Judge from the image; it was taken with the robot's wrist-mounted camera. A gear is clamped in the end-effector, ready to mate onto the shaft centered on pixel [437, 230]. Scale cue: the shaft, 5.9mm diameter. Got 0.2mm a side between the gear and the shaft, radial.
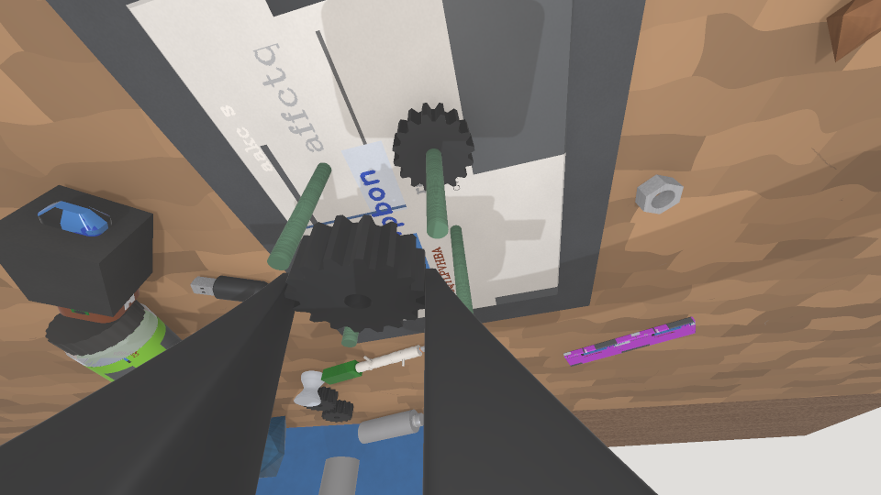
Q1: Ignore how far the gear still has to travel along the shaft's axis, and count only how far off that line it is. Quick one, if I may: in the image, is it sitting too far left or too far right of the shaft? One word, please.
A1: left
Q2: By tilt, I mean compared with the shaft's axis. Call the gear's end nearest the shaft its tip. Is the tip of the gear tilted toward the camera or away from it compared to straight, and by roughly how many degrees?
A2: Toward the camera, 5°
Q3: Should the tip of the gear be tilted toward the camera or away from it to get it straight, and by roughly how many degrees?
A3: Away from the camera, 5°
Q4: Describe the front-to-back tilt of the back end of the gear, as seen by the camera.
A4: Leaning away from the camera
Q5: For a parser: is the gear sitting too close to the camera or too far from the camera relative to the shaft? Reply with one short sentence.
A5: It is too far from the camera.
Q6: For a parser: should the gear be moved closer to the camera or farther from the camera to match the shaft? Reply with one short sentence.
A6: It should be moved closer to the camera.
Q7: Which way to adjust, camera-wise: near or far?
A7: Near.
